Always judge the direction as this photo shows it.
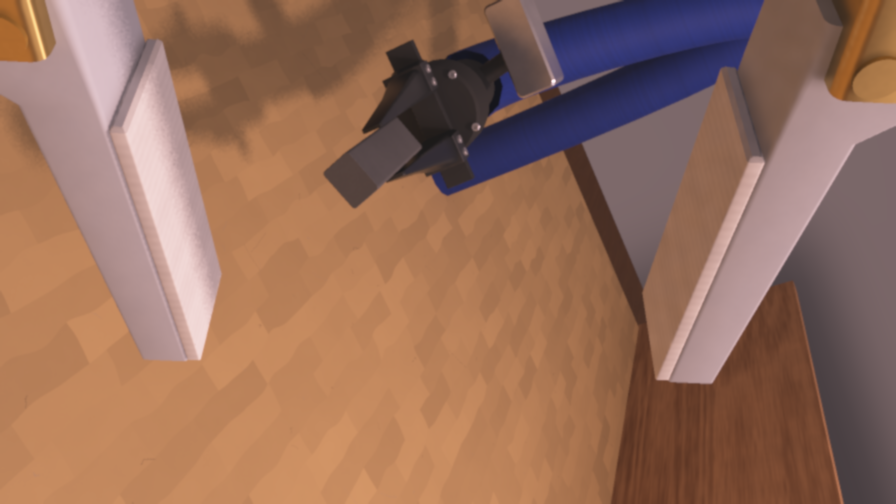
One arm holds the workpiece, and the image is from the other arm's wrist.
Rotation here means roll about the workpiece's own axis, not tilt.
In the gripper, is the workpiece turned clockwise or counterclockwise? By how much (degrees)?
16.9° counterclockwise
